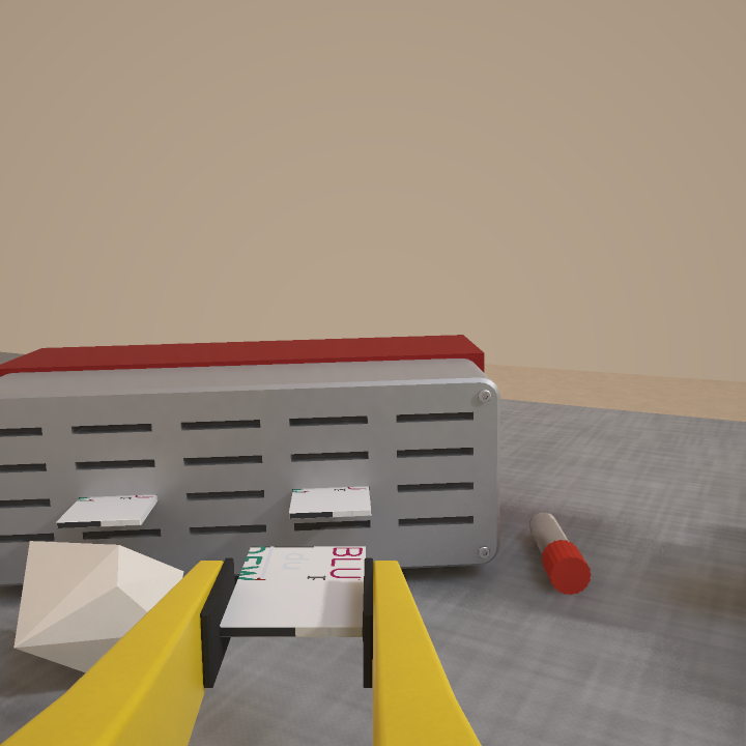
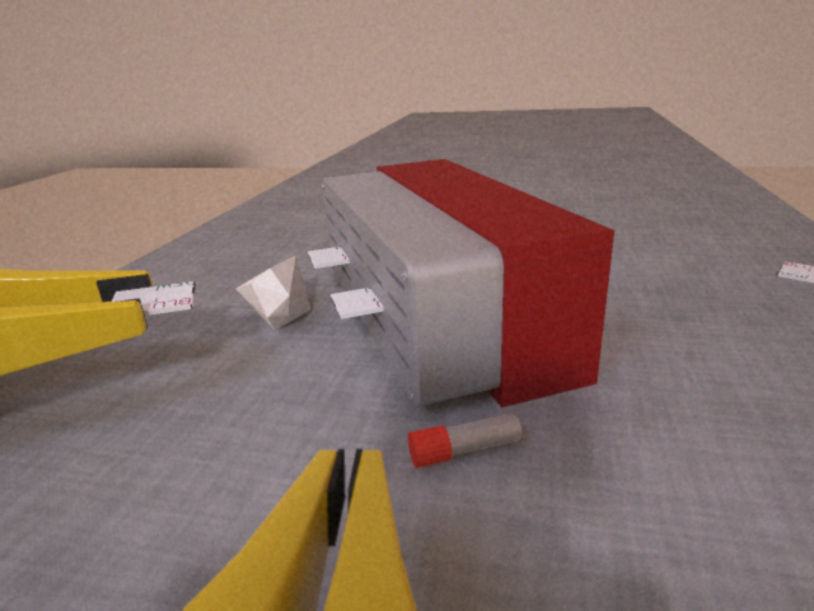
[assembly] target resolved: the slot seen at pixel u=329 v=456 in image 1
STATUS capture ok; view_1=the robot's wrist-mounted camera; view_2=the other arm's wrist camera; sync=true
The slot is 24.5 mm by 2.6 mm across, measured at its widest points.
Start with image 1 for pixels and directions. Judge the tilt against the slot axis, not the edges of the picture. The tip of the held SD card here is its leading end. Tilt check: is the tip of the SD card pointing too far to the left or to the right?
right

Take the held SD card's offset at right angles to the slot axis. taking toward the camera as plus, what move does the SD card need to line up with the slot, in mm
-3.8 mm

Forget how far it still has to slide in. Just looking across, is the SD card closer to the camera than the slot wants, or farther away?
closer

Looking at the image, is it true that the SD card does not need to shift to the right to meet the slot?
No

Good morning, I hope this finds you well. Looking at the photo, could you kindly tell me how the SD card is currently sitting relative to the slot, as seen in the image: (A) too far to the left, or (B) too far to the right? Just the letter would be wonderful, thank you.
A

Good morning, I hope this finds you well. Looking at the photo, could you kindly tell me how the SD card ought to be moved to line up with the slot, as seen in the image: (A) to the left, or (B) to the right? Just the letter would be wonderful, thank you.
B
